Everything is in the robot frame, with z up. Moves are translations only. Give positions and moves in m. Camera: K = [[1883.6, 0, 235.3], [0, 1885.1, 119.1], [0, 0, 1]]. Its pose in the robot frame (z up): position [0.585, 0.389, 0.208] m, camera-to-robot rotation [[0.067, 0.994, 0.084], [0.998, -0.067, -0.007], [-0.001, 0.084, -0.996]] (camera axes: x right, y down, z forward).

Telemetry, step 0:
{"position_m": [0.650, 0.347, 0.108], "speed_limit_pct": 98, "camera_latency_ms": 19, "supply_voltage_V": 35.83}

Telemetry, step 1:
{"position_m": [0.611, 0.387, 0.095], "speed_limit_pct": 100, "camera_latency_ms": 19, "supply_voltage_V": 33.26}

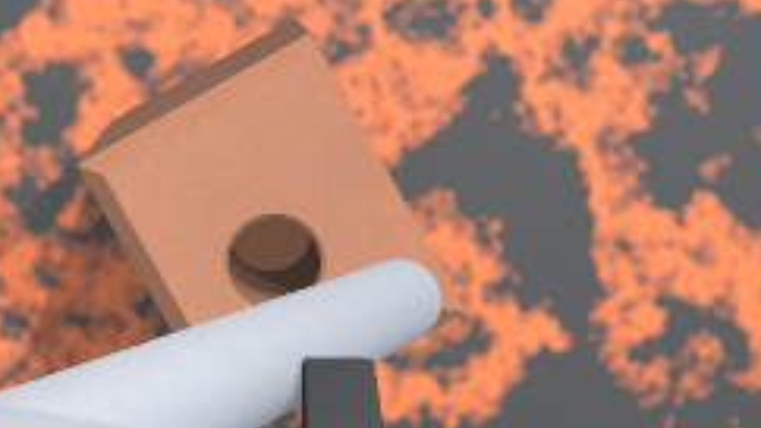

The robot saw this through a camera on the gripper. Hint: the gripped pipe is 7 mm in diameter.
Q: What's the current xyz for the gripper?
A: [0.611, 0.387, 0.095]
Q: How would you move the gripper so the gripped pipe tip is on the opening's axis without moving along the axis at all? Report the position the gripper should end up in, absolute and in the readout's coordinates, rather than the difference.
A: [0.608, 0.377, 0.095]
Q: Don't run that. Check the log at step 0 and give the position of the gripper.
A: [0.650, 0.347, 0.108]
